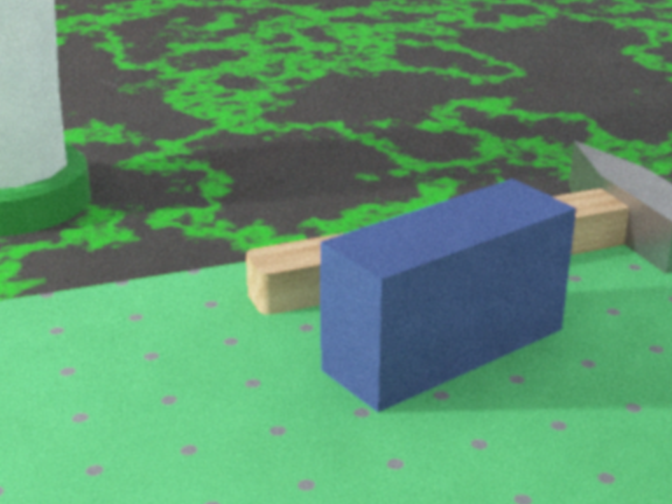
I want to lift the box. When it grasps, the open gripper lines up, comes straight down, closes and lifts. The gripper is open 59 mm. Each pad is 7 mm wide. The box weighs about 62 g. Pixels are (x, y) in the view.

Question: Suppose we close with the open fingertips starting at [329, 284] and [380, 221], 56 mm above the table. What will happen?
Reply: It slips out as the fingers close.
